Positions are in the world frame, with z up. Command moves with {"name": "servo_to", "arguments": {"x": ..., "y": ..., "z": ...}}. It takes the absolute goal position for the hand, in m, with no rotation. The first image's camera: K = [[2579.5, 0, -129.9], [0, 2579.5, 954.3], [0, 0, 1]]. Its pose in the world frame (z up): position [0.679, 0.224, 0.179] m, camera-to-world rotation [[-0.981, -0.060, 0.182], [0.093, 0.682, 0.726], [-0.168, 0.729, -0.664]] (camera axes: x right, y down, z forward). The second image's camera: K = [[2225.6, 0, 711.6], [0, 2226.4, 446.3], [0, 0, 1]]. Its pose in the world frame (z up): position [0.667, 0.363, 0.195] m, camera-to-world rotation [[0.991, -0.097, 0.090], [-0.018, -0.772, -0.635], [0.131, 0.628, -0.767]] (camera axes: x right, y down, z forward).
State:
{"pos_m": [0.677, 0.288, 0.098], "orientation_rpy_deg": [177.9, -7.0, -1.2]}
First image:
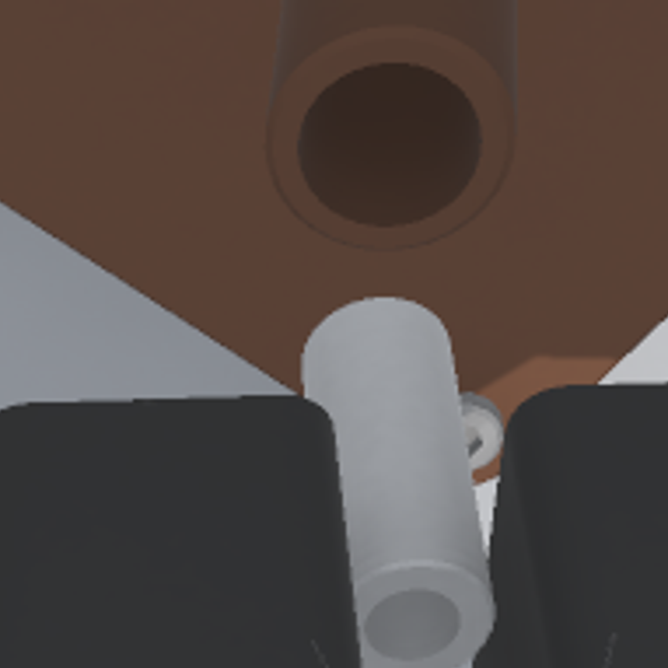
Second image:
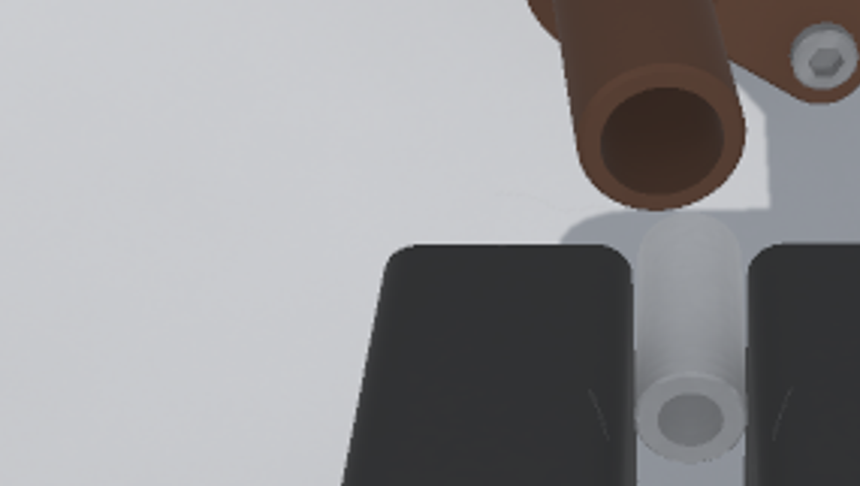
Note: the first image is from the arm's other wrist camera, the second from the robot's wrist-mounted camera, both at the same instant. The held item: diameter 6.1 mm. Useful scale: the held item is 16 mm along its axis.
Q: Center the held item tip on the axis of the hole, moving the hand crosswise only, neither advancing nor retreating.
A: {"name": "servo_to", "arguments": {"x": 0.677, "y": 0.287, "z": 0.098}}
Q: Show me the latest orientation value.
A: [177.9, -7.0, -1.2]
